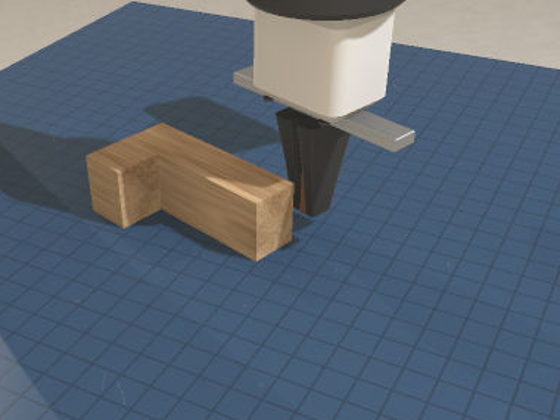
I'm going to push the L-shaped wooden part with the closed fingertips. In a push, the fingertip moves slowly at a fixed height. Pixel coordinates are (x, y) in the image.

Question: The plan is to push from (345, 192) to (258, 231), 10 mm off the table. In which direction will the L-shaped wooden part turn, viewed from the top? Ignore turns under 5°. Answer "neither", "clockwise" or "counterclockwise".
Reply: clockwise
